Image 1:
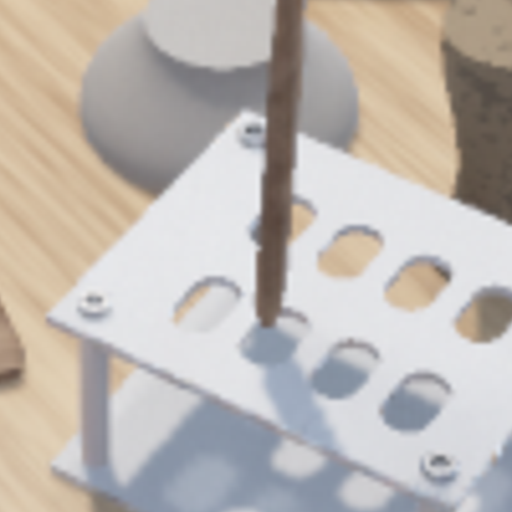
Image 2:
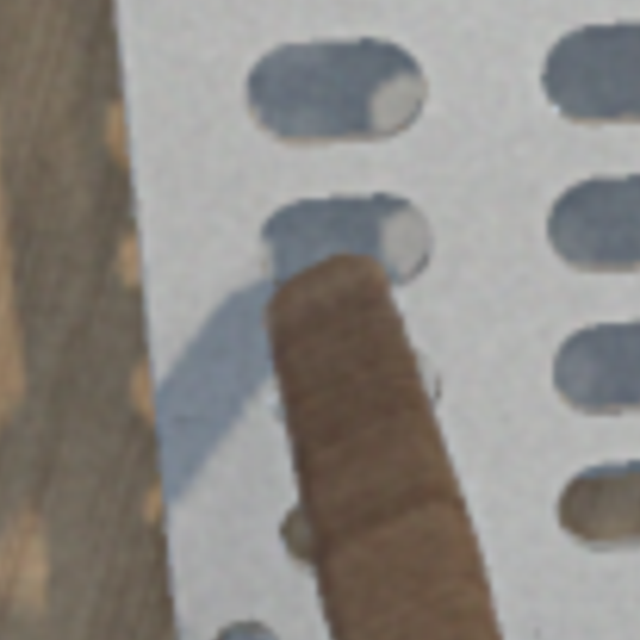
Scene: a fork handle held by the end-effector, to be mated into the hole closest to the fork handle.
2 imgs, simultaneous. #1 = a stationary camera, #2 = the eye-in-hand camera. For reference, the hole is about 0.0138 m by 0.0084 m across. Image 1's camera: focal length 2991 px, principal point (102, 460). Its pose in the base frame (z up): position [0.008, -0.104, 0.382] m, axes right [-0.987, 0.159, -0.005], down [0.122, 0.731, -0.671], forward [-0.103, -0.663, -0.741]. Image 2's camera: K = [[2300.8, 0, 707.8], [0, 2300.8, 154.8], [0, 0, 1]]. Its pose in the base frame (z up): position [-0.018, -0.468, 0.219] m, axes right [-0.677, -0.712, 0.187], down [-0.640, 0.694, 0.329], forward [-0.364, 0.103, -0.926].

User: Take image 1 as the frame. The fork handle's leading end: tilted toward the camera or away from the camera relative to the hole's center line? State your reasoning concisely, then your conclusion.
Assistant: If it were straight, the fork handle would be seen about 45° from end-on
It's seen about 49° from end-on
Its rear end leans 49 - 45 = 4° away from the camera, so its leading end points toward the camera
So: Toward
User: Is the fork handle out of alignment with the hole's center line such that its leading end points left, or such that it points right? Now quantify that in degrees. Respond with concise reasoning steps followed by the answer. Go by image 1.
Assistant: Leading end at (269, 315)
50 mm back along its center line: (287, 52)
If it were straight, that would be at (281, 66)
The difference has a component of 4.8 px right
At about 7.03 px/mm, that's 4.8 / 7.03 = 0.7 mm
Its rear end leans asin(0.7 / 50) = 1° that way, so its leading end points left
So: Left, 1°
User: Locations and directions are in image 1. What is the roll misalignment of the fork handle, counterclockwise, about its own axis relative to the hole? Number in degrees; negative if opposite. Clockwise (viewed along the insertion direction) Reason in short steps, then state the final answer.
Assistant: Across its leading end, its midline runs from (260, 314) to (277, 316)
Matched to the hole, that would run from (262, 312) to (276, 318)
So it's rolled about 23° counterclockwise
So: 23
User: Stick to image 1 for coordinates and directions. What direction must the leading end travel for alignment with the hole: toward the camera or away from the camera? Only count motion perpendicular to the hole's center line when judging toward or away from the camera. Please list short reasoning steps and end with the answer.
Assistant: Image 1: leading end at (269, 315), hole at (274, 336)
Image 2: leading end at (320, 278), hole at (345, 245)
Let g be the gap along the axis, d the offset away from image 1's camera, and s the offset to the right in image 1
s ≈ -1.1 mm
In image 1 it looks 3.2 mm out along the axis: 0.7 g + 0.71 d = 3.2
In image 2 it looks -2.1 mm across the axis (right is positive): 0.89 d + 0.46 s = -2.1
Solving: g = 6.4 mm, d = -1.8 mm
So: Away
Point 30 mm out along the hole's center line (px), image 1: (282, 195)
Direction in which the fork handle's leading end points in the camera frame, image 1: [-0.01, 0.72, 0.70]
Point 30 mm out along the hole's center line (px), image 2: (364, 410)
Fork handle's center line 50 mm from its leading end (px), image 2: (405, 593)
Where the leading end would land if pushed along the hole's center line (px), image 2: (318, 247)
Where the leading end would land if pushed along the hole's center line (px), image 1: (267, 344)
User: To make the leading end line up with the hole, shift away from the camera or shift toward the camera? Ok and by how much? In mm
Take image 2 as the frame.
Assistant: Away, 0.1 mm
